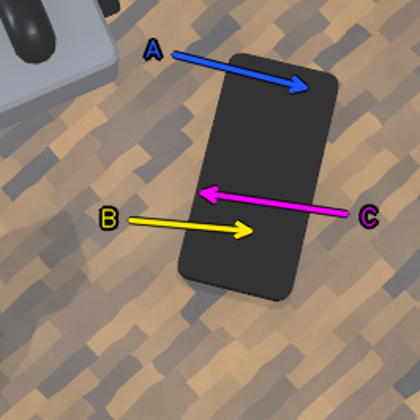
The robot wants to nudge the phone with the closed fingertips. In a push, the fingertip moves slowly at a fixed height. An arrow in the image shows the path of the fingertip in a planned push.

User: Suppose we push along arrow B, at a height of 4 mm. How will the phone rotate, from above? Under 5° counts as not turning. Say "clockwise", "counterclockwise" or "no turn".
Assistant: counterclockwise
